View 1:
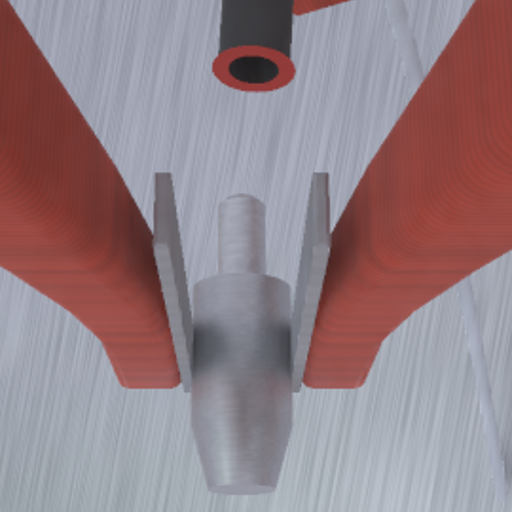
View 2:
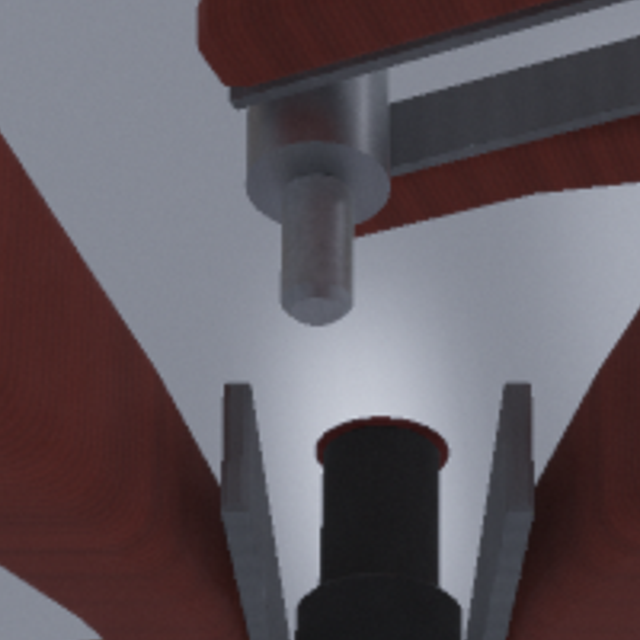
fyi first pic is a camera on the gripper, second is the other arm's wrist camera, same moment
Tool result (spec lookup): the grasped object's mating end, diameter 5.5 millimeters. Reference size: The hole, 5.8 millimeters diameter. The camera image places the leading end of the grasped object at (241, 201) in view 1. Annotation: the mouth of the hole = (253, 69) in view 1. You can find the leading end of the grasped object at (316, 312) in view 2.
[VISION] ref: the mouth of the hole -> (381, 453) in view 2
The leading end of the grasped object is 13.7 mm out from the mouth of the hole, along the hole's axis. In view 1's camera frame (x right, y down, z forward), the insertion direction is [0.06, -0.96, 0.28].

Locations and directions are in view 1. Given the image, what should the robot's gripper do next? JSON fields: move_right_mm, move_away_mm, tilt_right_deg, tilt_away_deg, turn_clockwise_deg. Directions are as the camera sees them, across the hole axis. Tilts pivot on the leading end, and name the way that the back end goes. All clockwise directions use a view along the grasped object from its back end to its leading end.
{"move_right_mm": 0.4, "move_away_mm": -5.7, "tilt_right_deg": -3, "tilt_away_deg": 0, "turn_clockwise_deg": 0}
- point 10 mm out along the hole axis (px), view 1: (248, 148)
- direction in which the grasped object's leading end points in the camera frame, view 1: [0.00, -0.96, 0.28]
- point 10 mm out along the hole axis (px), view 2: (383, 334)
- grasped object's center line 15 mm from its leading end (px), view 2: (318, 144)
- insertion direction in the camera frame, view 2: [-0.02, 0.93, -0.37]
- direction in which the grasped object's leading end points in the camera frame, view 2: [0.00, 0.95, -0.32]
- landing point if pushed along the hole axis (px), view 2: (311, 471)
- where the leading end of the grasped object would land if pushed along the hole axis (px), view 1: (248, 95)
